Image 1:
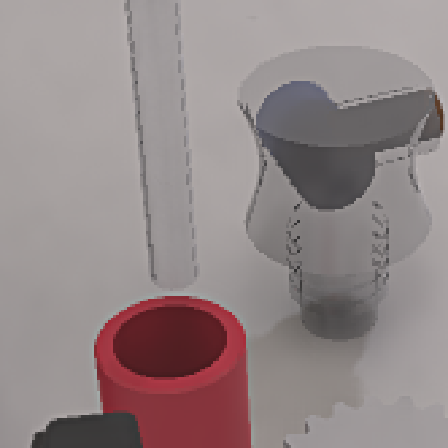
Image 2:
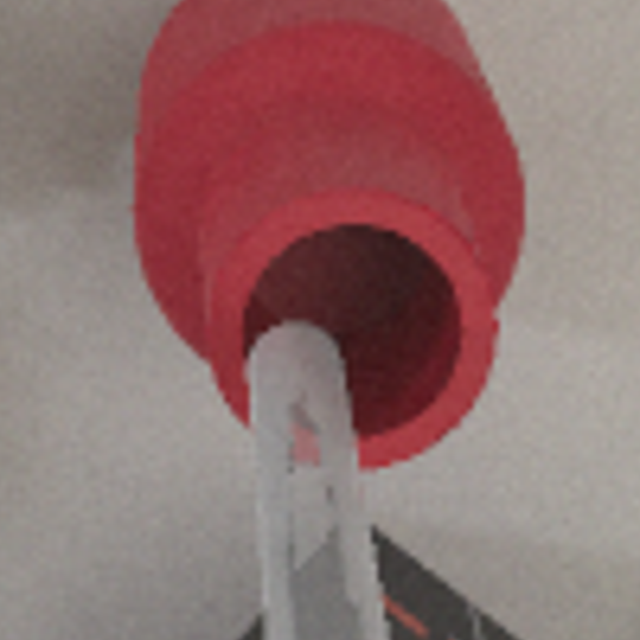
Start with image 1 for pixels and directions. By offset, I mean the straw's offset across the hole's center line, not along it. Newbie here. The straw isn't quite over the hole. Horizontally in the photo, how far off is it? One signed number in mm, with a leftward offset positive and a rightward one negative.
-1.3 mm

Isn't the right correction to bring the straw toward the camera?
Yes

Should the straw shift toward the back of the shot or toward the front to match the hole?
Toward the front

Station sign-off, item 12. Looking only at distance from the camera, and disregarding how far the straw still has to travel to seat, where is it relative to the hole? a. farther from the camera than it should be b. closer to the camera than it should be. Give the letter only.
a
